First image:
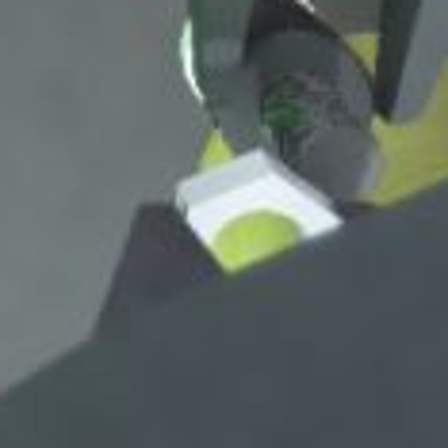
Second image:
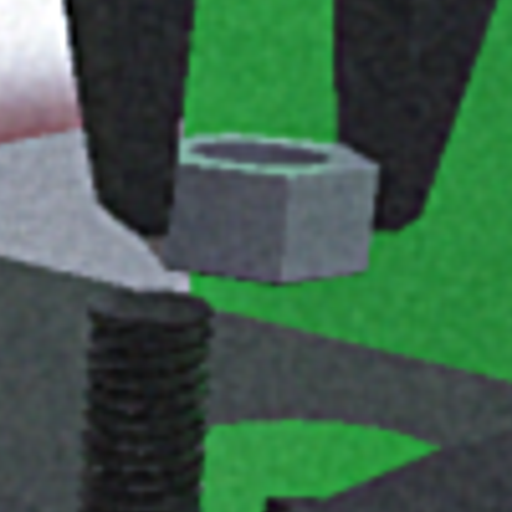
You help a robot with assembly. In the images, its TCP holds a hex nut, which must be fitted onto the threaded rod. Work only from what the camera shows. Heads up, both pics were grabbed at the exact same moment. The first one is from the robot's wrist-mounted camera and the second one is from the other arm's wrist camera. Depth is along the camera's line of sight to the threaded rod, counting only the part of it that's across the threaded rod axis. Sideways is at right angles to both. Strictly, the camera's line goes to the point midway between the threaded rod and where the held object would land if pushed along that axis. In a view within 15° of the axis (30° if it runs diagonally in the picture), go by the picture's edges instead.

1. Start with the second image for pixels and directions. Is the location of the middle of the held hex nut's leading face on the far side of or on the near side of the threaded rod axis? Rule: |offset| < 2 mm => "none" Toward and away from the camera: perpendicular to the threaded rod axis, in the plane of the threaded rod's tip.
far side
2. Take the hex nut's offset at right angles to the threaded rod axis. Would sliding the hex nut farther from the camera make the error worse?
Yes
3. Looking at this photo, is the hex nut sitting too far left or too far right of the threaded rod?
It's sitting too far right.
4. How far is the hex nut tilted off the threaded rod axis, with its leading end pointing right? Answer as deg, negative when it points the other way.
-1.1
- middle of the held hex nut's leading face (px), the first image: (246, 230)
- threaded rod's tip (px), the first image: (340, 166)
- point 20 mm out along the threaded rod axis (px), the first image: (408, 258)
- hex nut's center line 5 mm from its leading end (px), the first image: (256, 251)
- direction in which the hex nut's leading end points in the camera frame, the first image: [-0.06, -0.24, 0.97]
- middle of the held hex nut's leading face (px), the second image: (250, 258)
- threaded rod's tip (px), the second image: (150, 301)
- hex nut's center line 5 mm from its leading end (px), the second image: (257, 181)
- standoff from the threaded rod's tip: 1.3 mm
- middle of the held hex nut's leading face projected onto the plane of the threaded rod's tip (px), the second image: (249, 279)
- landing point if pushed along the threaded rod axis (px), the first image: (243, 224)
